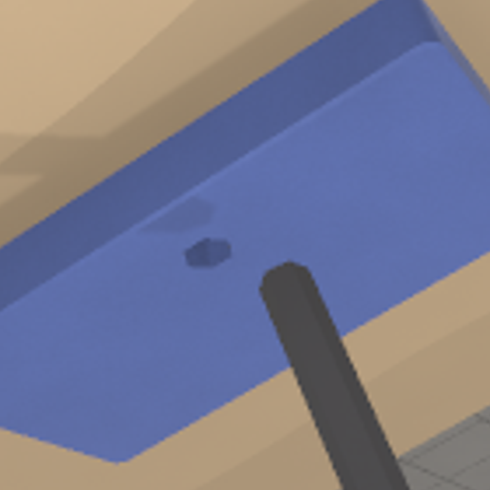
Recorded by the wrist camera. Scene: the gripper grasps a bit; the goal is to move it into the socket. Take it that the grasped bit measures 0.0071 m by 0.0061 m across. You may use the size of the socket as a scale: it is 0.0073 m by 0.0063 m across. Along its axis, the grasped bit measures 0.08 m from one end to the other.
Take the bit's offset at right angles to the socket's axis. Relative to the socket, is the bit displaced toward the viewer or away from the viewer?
Toward the viewer

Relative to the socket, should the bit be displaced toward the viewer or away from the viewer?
Away from the viewer

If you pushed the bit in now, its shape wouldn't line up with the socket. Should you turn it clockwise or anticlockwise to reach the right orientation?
Turn it anticlockwise.

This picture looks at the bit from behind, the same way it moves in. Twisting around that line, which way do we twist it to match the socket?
Counterclockwise.

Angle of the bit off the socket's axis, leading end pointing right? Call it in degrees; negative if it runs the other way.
-5

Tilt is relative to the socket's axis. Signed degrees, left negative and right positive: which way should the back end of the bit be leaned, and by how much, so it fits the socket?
-5°

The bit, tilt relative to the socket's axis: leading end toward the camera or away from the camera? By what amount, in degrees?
Away, 2°

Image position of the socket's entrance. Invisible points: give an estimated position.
(208, 253)

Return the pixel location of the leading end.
(282, 276)

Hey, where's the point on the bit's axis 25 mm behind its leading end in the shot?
(351, 433)

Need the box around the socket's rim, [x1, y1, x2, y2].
[184, 238, 232, 268]

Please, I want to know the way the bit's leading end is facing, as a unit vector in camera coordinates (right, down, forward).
[-0.42, -0.75, 0.51]

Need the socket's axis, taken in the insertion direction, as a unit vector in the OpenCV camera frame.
[-0.34, -0.80, 0.50]

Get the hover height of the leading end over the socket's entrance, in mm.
11.4 mm

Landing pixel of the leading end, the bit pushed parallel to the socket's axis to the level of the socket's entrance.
(262, 210)
